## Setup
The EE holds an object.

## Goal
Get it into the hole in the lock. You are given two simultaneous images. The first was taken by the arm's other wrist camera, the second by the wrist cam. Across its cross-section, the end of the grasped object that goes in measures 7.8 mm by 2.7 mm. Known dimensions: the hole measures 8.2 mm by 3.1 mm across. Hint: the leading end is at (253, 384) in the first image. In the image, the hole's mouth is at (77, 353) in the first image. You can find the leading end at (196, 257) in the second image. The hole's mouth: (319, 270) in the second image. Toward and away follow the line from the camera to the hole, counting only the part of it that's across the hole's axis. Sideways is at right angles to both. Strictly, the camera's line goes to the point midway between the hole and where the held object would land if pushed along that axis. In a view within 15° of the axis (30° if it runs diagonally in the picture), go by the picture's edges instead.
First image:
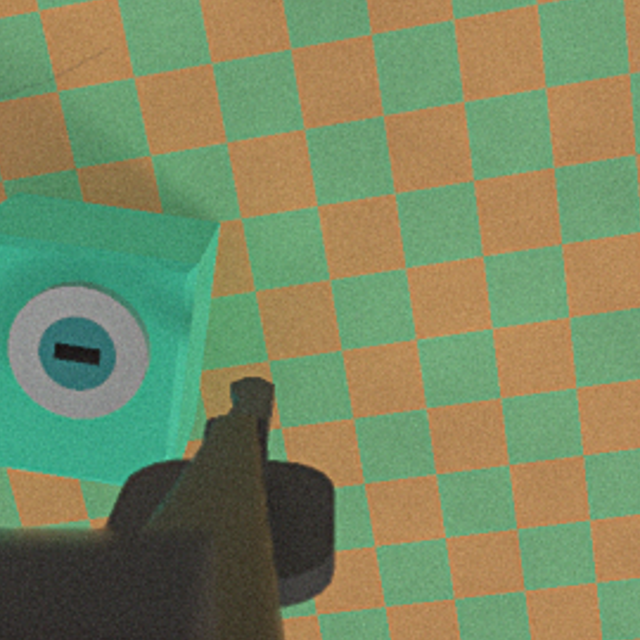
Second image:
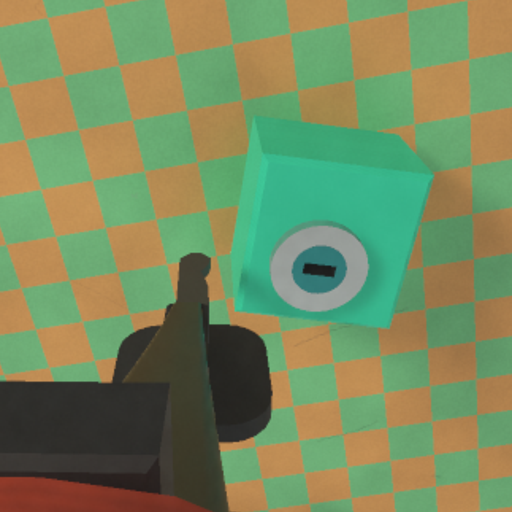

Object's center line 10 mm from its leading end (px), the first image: (248, 408)
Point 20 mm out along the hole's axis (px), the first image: (42, 400)
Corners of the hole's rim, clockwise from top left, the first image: (54, 341), (101, 349), (99, 365), (53, 358)
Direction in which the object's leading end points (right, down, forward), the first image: [0.06, -0.27, 0.96]
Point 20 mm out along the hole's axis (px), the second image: (333, 315)
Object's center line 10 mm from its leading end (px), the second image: (195, 278)
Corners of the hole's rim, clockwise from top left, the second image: (304, 262), (336, 266), (334, 277), (302, 273)
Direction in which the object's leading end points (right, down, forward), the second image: [-0.01, -0.40, 0.92]
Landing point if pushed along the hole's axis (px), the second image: (196, 255)
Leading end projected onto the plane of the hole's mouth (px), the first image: (253, 381)
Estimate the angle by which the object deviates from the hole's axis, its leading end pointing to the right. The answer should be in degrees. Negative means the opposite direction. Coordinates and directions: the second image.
0
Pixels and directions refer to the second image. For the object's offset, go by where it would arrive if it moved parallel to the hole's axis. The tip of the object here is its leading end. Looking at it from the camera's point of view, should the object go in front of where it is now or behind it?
behind
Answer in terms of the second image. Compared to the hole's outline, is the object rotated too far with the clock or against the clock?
against
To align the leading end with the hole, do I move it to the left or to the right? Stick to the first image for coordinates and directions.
Left
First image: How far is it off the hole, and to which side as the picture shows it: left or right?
29.7 mm to the right
